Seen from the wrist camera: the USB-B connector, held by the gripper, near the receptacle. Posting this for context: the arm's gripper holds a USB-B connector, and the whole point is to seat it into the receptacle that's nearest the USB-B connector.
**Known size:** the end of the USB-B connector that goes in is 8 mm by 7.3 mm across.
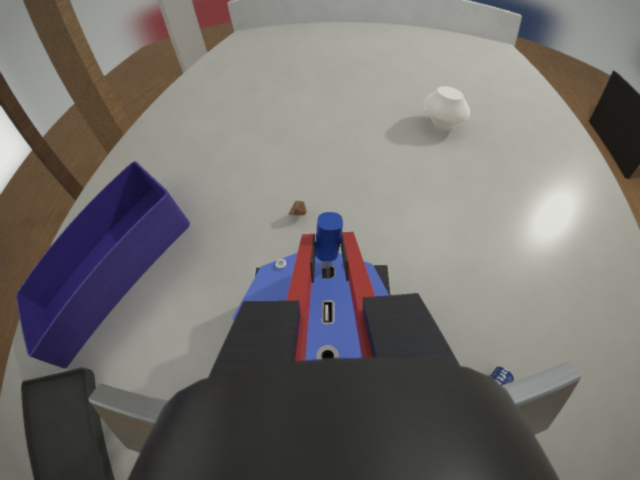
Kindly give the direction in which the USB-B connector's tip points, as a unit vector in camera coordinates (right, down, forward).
[-0.04, 0.54, 0.84]
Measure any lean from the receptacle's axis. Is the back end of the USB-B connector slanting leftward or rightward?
It slants rightward.
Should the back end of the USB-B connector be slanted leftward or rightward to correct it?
It should be slanted leftward.
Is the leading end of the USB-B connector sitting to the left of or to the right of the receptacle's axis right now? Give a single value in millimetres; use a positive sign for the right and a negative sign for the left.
-1
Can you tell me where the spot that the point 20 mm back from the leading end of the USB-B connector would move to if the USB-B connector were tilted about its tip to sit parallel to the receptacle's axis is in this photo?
[323, 246]
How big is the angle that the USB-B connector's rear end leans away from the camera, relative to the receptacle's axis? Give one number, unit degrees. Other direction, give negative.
-1
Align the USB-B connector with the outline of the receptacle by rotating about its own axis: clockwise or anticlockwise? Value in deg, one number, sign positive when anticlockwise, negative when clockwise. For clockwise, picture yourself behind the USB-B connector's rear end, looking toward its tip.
-3
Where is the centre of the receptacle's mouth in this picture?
[328, 272]
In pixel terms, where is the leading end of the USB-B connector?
[326, 262]
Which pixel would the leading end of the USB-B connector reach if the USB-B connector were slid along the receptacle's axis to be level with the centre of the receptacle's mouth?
[326, 264]
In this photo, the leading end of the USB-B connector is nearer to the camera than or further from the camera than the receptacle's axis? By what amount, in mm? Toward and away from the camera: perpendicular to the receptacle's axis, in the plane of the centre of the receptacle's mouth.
Further, 5 mm
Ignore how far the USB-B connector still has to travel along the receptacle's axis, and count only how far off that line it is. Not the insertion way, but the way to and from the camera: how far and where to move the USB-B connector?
5 mm closer to the camera
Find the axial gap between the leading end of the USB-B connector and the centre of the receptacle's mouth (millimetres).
3 mm
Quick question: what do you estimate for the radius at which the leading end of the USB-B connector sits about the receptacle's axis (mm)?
5 mm
